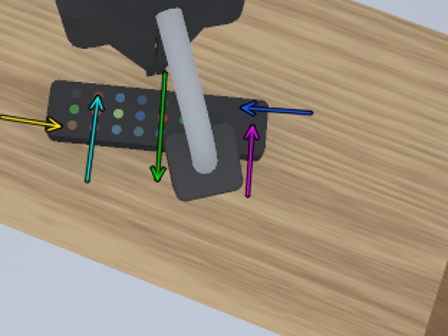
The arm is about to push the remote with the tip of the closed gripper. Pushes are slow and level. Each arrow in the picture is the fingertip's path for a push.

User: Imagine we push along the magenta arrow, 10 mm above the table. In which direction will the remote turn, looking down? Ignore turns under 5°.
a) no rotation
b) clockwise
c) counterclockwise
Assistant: c
